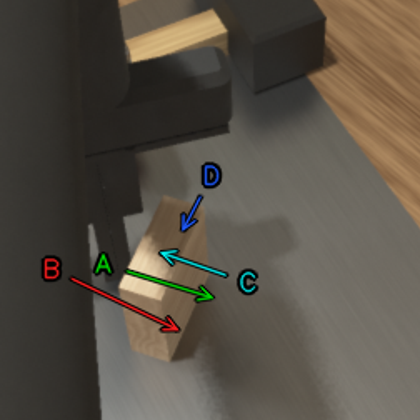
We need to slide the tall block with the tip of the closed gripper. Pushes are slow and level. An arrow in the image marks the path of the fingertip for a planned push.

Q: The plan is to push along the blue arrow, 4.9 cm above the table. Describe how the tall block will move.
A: It slides along with almost no turn.
